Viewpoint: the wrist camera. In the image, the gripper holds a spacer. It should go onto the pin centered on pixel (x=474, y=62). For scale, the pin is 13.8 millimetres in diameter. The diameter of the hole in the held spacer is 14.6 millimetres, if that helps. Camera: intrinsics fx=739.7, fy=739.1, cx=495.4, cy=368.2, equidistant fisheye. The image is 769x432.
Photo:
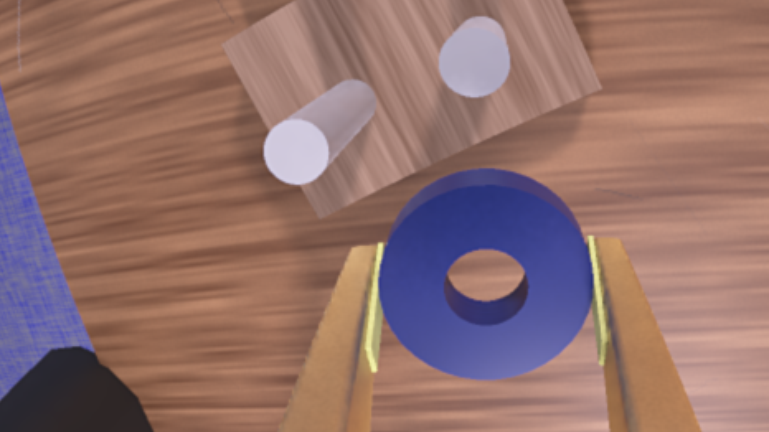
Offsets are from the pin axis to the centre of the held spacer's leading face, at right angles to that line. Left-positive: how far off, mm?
-2 mm
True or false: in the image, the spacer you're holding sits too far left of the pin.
False
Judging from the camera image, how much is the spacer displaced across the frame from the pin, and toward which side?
2 mm toward the right
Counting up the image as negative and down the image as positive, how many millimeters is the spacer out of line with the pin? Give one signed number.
+35 mm
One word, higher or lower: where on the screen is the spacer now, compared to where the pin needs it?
lower
